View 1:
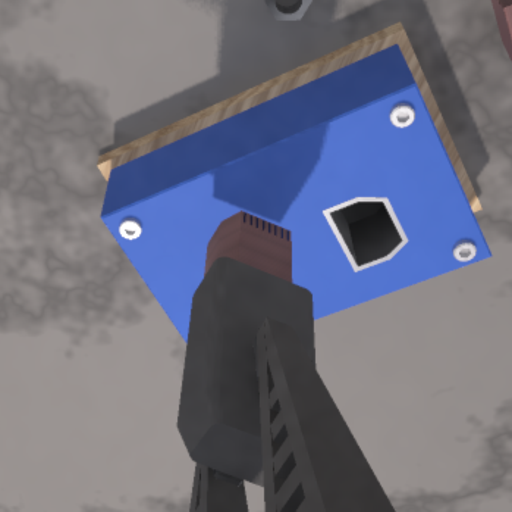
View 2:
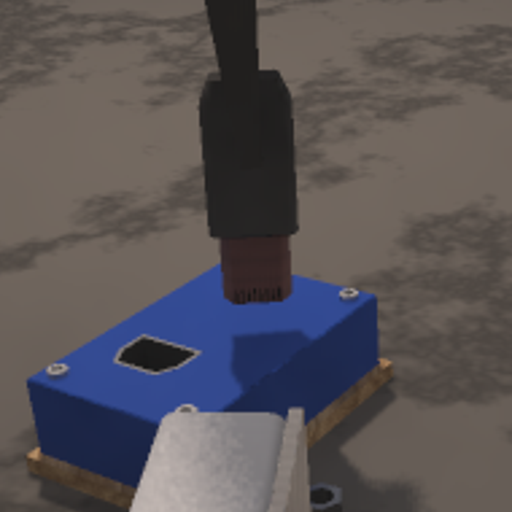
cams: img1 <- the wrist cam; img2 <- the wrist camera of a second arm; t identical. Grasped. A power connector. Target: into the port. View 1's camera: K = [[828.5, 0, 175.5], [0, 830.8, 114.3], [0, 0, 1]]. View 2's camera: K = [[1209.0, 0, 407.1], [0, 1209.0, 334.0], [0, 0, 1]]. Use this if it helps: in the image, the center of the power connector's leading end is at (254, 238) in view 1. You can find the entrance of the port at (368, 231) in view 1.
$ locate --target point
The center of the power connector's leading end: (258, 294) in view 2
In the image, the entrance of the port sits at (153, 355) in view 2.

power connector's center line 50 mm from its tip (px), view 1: (246, 427)
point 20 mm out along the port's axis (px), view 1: (382, 285)
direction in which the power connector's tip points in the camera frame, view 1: [0.10, -0.53, 0.84]
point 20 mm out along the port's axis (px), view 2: (143, 284)
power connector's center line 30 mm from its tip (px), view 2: (250, 181)
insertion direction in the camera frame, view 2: [0.03, 0.88, 0.48]
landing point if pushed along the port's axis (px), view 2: (262, 334)
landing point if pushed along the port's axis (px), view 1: (252, 209)
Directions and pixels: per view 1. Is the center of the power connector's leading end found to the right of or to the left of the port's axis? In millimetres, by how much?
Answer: left, 26.1 mm
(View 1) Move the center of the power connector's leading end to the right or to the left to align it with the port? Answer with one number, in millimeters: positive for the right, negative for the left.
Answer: 26.1
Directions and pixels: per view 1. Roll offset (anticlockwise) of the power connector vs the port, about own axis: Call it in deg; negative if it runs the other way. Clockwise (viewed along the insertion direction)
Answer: 38
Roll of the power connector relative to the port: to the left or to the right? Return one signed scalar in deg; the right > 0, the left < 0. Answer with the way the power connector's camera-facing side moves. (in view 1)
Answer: -38
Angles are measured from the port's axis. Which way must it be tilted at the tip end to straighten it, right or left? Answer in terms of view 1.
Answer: left
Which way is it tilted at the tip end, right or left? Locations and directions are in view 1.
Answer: right
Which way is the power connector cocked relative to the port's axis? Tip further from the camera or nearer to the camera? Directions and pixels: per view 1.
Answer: nearer
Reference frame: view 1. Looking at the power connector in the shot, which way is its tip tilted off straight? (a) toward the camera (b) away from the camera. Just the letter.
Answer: a
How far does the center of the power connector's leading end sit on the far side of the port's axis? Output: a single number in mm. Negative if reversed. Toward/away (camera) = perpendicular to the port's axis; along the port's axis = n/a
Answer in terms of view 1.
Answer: -10.9
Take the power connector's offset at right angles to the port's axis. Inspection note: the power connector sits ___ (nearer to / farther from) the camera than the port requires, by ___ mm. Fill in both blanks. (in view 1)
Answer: Nearer to, 10.9 mm
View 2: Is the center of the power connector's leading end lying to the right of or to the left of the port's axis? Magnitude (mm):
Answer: right, 28.0 mm
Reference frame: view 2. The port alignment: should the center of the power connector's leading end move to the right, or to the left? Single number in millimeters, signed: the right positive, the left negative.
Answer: -28.0
